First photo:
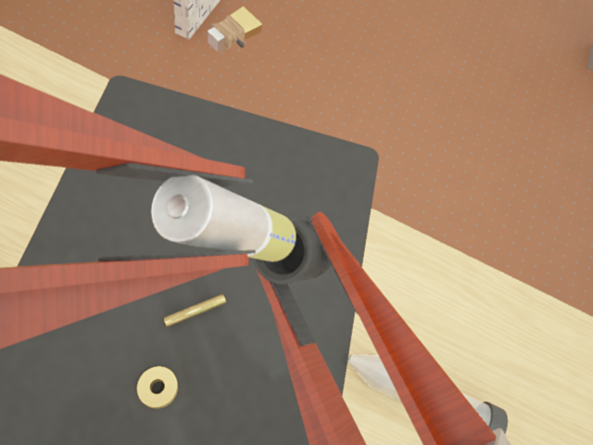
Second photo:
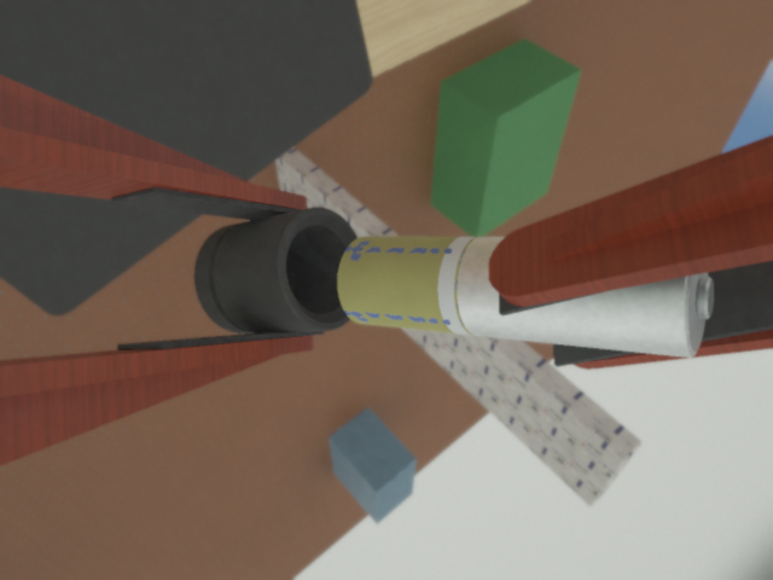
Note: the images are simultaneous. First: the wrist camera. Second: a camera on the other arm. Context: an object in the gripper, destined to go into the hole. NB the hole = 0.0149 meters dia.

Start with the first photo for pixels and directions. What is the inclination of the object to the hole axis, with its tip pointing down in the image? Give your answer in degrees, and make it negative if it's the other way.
7

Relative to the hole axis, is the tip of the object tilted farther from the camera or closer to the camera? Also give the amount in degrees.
4° farther

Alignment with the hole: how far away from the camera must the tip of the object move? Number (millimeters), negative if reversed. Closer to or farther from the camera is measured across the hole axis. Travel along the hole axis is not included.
0
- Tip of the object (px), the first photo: [273, 237]
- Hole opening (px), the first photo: [280, 251]
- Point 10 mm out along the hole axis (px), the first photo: [265, 251]
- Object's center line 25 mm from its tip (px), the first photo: [235, 225]
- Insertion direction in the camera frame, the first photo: [0.39, 0.03, 0.92]
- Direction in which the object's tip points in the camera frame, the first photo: [0.34, 0.15, 0.93]
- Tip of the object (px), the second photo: [363, 280]
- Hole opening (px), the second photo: [326, 268]
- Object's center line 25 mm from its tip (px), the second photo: [504, 287]
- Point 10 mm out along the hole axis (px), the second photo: [372, 263]
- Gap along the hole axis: 5 mm
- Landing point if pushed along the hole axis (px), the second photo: [342, 282]
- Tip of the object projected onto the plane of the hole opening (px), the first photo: [280, 237]
